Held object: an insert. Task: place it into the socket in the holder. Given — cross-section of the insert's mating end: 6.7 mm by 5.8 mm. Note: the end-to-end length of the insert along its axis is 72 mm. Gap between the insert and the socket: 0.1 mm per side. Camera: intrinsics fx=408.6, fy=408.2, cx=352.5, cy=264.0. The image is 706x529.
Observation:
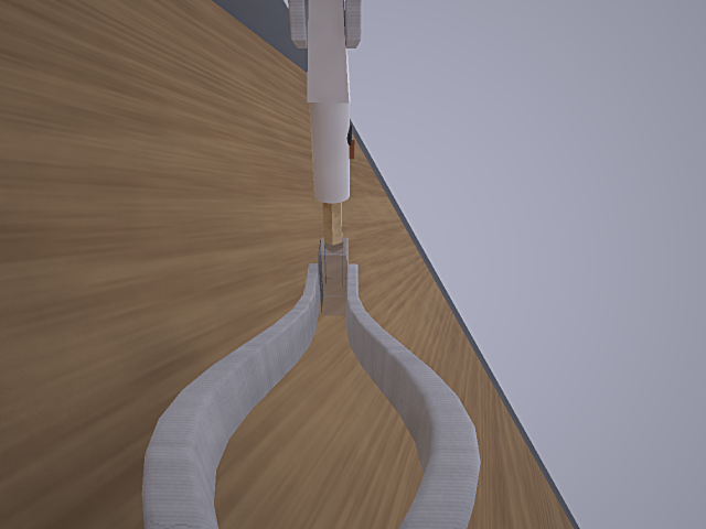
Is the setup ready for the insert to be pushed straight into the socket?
Yes. It's lined up and straight, so push it straight in.
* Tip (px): x=333, y=239
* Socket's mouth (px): x=333, y=245
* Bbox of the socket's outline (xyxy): [324, 239, 342, 250]
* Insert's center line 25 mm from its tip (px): x=331, y=168
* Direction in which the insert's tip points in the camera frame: [-0.01, 0.80, 0.60]
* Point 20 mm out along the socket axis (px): x=331, y=190
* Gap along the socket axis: 2 mm
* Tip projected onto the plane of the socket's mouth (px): x=333, y=245
